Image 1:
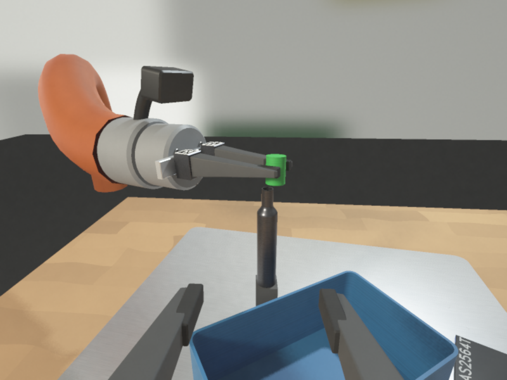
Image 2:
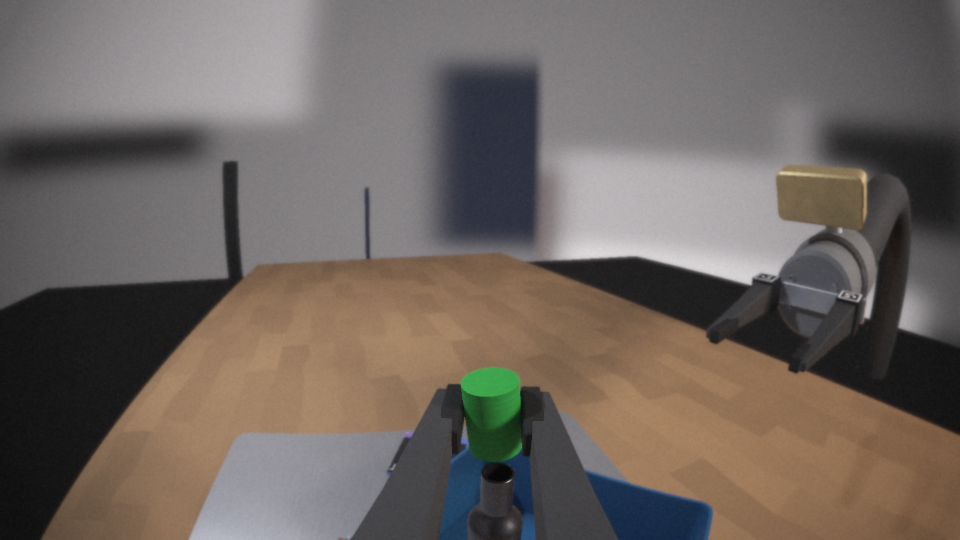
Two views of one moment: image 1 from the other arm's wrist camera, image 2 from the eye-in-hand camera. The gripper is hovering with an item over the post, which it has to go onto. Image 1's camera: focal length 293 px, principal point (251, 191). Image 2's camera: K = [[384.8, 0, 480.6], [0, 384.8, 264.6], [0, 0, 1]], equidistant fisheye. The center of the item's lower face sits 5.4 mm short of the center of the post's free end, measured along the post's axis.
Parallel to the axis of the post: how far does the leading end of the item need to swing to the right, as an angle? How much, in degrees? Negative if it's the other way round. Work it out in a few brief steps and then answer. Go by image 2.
Leading end at (495, 445)
20 mm back along its center line: (490, 390)
If it were straight, that would be at (498, 389)
The difference has a component of 7.1 px to the left
At about 3.59 px/mm, that's 7.1 / 3.59 = 2.0 mm
Its tail end leans asin(2.0 / 20) = 6° that way, so its leading end points to the right
Final answer: -6
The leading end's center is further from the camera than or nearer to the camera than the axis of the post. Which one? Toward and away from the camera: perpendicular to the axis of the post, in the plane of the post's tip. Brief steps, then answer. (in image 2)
Image 2: leading end at (495, 445), post at (498, 472)
Image 1: leading end at (275, 183), post at (267, 188)
Let g be the gap along the axis, d the offset away from image 2's camera, and s the offset to the right in image 2
s ≈ -1.2 mm
In image 2 it looks 8.4 mm out along the axis: 0.75 g + 0.66 d = 8.4
In image 1 it looks 4.3 mm out along the axis: 0.93 g - 0.17 d - 0.32 s = 4.3
Solving: g = 5.4 mm, d = 6.6 mm
Final answer: further
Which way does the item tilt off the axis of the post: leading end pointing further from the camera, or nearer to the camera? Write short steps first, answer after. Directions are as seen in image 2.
If it were straight, the item would be seen about 52° from end-on
It's seen about 51° from end-on
Its tail end leans 52 - 51 = 1° nearer to the camera, so its leading end points further from the camera
Final answer: further
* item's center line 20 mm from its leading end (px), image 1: (276, 159)
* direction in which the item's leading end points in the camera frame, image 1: [-0.01, 0.96, 0.27]
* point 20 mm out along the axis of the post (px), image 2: (501, 418)
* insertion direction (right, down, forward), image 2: [-0.02, 0.98, 0.19]
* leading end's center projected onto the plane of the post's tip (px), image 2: (494, 458)
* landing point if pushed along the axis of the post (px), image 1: (275, 189)
